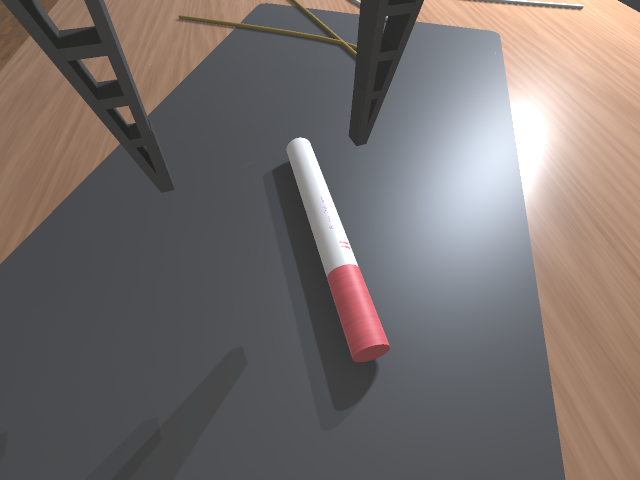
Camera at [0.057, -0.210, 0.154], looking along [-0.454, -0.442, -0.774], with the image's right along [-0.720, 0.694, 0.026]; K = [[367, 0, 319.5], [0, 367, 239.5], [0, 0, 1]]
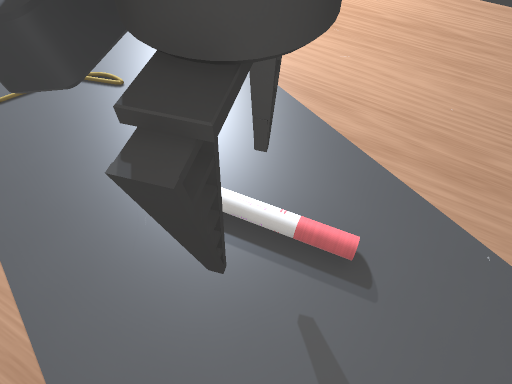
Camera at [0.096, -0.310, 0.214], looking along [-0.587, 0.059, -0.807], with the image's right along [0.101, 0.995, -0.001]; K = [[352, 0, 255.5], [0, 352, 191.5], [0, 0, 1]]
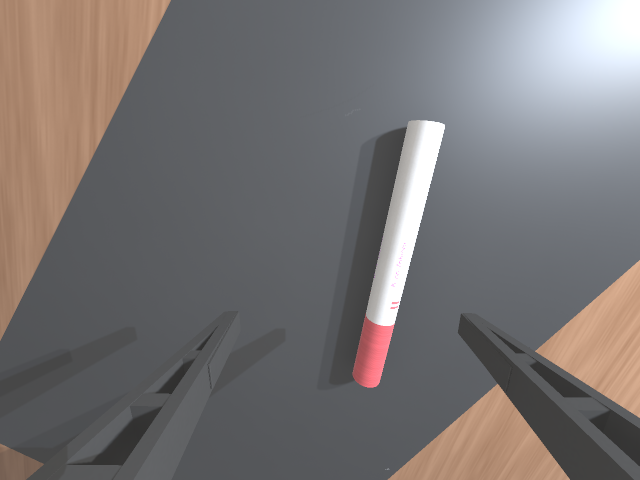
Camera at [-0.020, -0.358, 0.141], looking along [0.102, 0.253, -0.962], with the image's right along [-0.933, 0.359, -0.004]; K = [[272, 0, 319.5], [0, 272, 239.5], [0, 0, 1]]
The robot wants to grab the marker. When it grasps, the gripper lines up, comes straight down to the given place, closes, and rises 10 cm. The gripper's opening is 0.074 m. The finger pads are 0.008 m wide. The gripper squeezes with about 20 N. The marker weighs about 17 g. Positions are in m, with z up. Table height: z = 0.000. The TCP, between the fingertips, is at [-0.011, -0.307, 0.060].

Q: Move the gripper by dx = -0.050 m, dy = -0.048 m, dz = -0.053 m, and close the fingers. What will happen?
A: It's held firmly, and lifts cleanly.

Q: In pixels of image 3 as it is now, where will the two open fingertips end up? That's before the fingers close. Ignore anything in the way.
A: [326, 137] and [486, 139]
